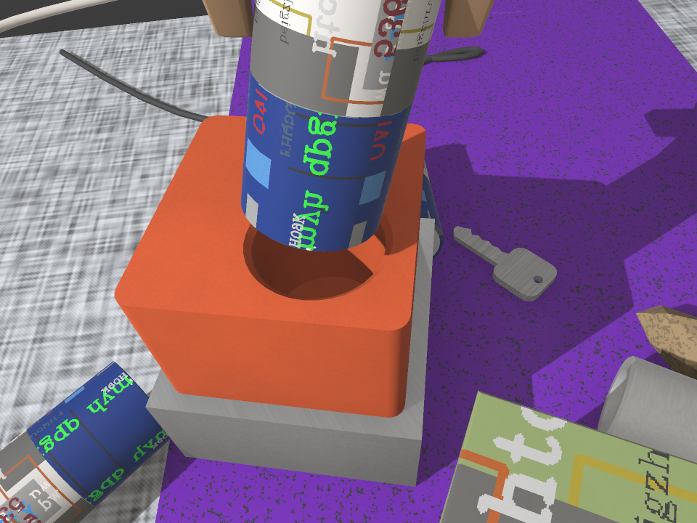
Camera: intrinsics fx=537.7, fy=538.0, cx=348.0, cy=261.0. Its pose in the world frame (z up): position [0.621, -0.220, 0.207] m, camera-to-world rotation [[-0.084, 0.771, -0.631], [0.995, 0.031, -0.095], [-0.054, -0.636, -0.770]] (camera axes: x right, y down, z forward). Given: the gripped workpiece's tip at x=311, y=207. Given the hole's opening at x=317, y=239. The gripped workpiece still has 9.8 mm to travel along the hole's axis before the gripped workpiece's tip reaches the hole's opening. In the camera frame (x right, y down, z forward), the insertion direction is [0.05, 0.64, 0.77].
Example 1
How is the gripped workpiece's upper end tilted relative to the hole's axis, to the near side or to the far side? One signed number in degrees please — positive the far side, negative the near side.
8

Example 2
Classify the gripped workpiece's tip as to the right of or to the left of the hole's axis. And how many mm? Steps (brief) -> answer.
Bottom at x=311, y=207, hole at x=317, y=239
Gap along the axis ≈ 9.8 mm
Pushed straight in, it lands at x=315, y=235
Its miss has a component of 1.5 px left
Scale that way ≈ 4.01 px/mm
Offset = 1.5 / 4.01 = 0.4 mm
Answer: 0.4 mm left

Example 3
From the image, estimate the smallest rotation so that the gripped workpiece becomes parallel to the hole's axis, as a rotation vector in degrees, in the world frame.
[13, 11, 0]

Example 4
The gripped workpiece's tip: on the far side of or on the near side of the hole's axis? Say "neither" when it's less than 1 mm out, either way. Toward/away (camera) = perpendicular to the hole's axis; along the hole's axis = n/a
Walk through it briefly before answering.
Bottom at x=311, y=207, hole at x=317, y=239
Gap along the axis ≈ 9.8 mm
Pushed straight in, it lands at x=315, y=235
Its miss has a component of 4.4 px to the far side
Scale that way ≈ 2.95 px/mm
Offset = 4.4 / 2.95 = 1.5 mm
Answer: Far side

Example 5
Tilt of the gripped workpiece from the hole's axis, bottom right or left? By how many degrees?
15 degrees left

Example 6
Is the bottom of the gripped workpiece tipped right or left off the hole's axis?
Left

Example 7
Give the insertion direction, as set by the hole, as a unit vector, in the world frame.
[0.00, 0.00, -1.00]

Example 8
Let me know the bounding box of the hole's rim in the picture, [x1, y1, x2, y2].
[250, 192, 385, 294]

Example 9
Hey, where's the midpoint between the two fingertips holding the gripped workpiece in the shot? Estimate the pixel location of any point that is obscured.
x=348, y=32

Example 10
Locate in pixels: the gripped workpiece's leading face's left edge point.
x=240, y=202

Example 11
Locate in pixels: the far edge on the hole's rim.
x=311, y=193

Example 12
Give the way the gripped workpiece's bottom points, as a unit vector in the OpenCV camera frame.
[-0.18, 0.75, 0.64]
